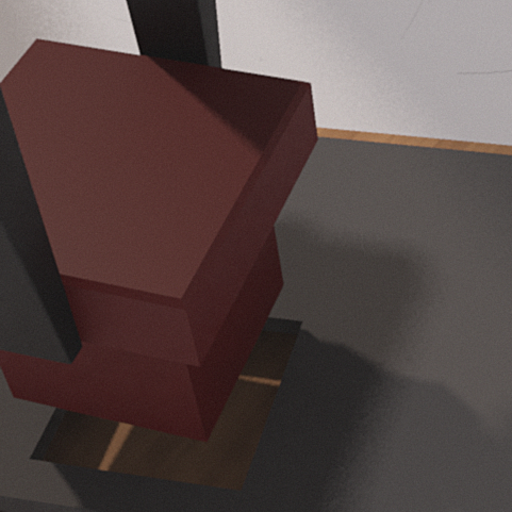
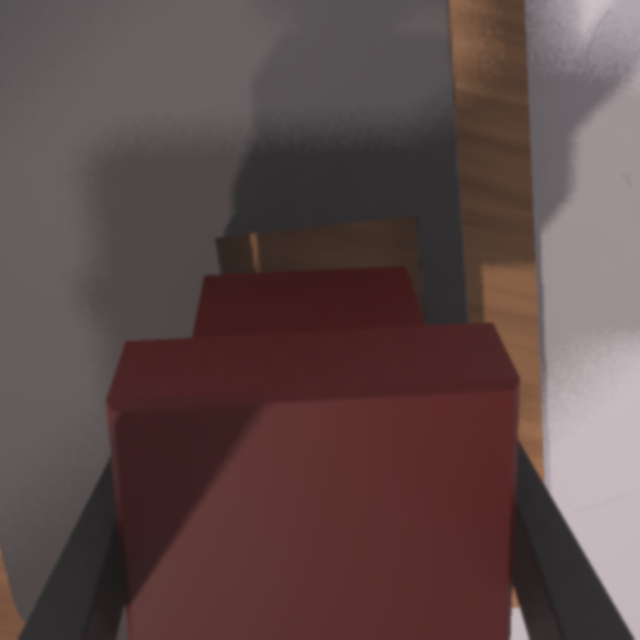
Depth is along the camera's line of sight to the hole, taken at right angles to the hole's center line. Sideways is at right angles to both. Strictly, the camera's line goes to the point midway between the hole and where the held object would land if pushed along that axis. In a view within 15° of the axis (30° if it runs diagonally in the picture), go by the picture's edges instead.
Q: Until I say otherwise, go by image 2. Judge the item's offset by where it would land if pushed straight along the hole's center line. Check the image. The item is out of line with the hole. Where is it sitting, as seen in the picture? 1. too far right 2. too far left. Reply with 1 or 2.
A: 2

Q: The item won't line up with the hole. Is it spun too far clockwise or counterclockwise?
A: It's spun 5° too far clockwise.

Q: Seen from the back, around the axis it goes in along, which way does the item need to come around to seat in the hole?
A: Counterclockwise

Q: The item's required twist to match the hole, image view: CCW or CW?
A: CCW

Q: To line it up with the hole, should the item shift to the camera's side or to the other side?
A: the camera's side

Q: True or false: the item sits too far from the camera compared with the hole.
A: True

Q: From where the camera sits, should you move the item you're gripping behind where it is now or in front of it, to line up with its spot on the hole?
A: In front
